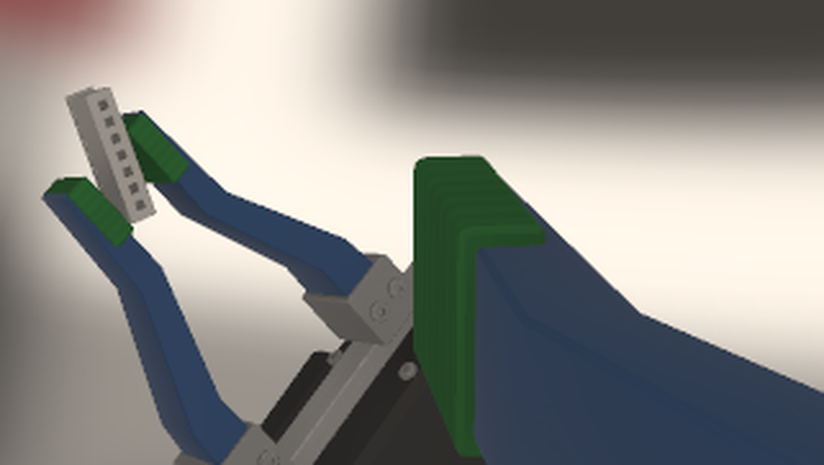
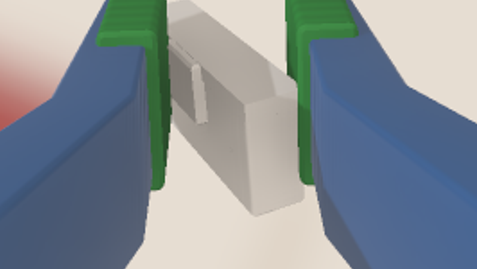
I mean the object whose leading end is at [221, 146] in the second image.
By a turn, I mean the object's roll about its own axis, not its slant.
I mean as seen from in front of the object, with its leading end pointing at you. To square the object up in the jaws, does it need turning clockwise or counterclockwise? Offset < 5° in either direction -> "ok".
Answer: counterclockwise

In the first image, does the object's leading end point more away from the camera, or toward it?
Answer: toward

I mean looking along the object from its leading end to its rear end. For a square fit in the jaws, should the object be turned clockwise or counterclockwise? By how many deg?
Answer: counterclockwise, 24°

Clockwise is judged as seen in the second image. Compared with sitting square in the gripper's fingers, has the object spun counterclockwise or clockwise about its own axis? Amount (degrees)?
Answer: counterclockwise, 24°
